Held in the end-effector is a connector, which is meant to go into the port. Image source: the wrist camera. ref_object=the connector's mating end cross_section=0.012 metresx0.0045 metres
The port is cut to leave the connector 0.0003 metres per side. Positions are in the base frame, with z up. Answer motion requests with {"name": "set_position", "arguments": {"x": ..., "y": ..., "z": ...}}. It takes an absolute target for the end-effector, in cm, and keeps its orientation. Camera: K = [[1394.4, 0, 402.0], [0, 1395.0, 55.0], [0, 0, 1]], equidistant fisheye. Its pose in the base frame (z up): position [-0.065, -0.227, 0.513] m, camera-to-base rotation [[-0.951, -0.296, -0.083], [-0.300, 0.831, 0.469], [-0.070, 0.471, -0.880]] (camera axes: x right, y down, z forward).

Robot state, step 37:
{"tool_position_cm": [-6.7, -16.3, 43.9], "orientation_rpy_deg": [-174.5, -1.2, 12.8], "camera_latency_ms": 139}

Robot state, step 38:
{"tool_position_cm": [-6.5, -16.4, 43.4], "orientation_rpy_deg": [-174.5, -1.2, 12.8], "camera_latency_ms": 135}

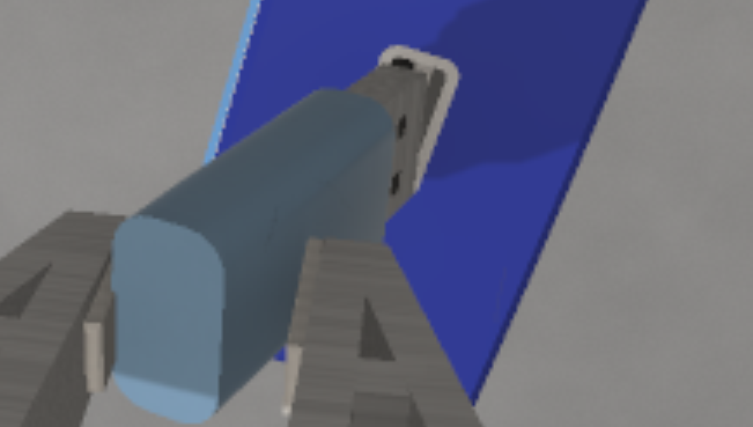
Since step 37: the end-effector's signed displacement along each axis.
[0.2, -0.1, -0.5]

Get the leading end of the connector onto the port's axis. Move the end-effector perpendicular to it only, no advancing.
{"name": "set_position", "arguments": {"x": -6.5, "y": -16.4, "z": 43.4}}
